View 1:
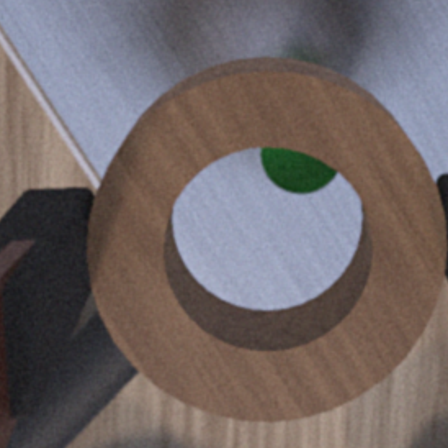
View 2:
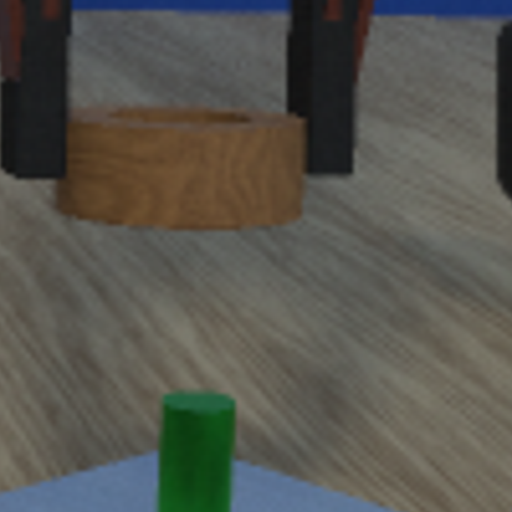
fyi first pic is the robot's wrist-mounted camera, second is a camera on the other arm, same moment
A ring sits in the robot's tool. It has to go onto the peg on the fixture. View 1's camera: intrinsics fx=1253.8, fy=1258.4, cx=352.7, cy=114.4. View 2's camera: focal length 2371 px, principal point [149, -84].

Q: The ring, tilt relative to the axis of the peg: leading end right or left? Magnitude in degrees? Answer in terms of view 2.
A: 1.0 degrees right
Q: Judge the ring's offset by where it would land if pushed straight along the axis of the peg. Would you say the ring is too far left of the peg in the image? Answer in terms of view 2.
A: Yes
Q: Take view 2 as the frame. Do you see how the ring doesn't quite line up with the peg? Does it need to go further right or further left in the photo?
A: It needs to go further right.
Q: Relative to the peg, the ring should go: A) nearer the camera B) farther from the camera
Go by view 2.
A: B
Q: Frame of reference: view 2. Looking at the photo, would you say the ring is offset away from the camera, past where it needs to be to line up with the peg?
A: No
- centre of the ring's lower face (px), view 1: [267, 218]
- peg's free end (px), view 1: [301, 154]
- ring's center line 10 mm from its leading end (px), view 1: [268, 241]
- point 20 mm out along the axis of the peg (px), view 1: [307, 197]
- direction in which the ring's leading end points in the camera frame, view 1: [-0.08, -0.15, 0.99]
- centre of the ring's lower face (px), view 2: [177, 211]
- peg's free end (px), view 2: [199, 400]
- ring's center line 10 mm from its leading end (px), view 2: [179, 141]
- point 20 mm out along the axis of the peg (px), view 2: [205, 262]
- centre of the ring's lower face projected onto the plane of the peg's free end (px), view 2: [168, 402]
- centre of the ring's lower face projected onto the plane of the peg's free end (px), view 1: [266, 156]
